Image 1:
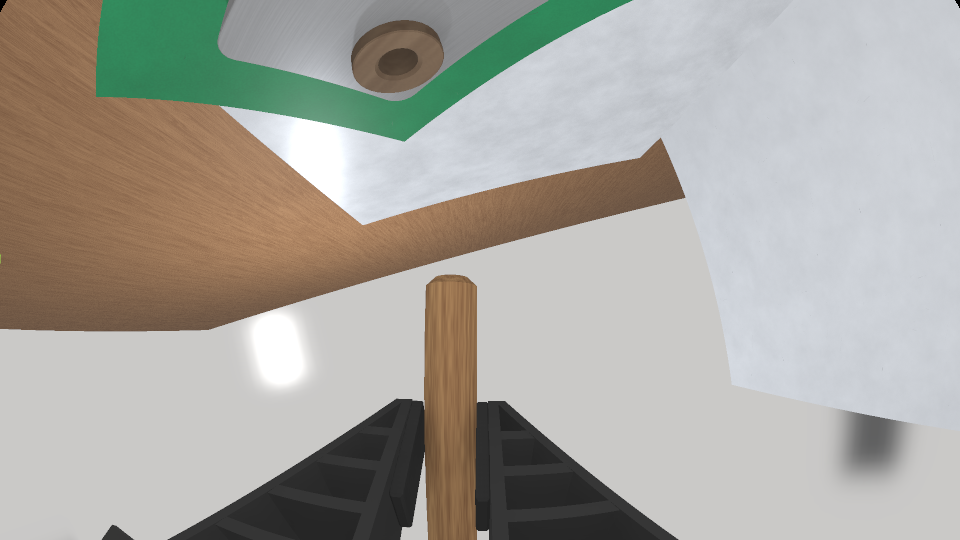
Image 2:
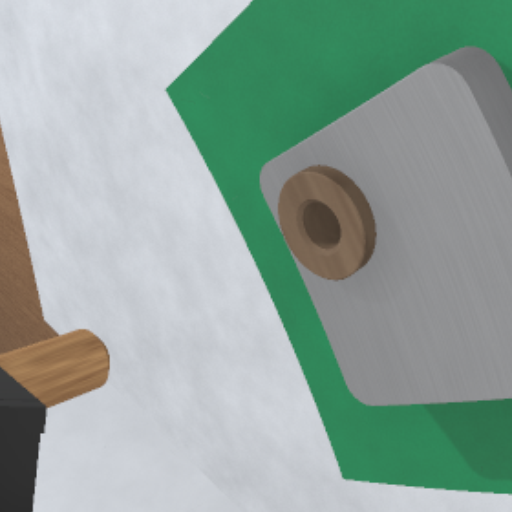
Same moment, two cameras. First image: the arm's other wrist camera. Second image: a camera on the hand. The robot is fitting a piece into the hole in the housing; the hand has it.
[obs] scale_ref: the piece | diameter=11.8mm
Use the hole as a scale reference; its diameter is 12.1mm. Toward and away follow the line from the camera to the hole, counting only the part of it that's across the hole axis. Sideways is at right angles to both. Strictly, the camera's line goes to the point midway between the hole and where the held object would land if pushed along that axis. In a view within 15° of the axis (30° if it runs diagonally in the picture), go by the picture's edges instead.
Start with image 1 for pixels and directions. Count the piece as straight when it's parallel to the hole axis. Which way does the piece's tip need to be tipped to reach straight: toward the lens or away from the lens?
Toward the lens, by 6°.

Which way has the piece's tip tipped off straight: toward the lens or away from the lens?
Away from the lens, by 6°.

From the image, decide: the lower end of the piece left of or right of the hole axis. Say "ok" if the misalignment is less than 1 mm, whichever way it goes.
ok

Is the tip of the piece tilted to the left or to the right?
The tip is tilted to the right.
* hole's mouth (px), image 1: (398, 64)
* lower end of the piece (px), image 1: (451, 278)
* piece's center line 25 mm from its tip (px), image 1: (450, 387)
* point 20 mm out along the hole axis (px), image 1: (410, 115)
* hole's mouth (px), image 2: (318, 227)
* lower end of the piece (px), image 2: (96, 355)
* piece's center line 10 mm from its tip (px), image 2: (54, 371)
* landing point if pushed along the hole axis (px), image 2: (318, 227)
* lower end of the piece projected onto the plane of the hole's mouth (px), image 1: (398, 65)
